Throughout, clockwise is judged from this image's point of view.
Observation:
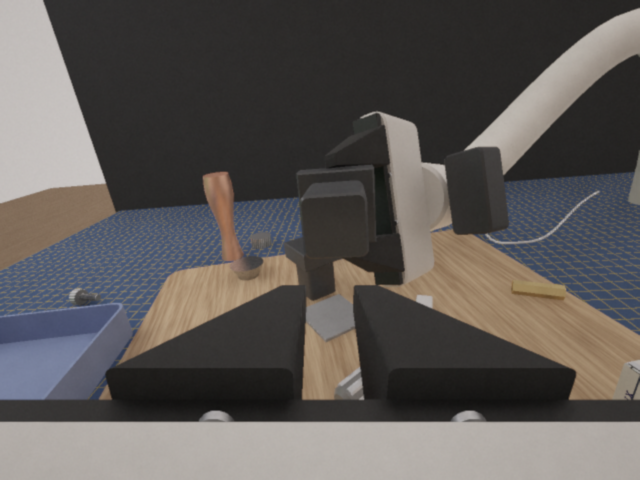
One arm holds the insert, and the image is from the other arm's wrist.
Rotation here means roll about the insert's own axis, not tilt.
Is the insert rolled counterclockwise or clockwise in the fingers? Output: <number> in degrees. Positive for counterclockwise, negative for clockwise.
-5.2
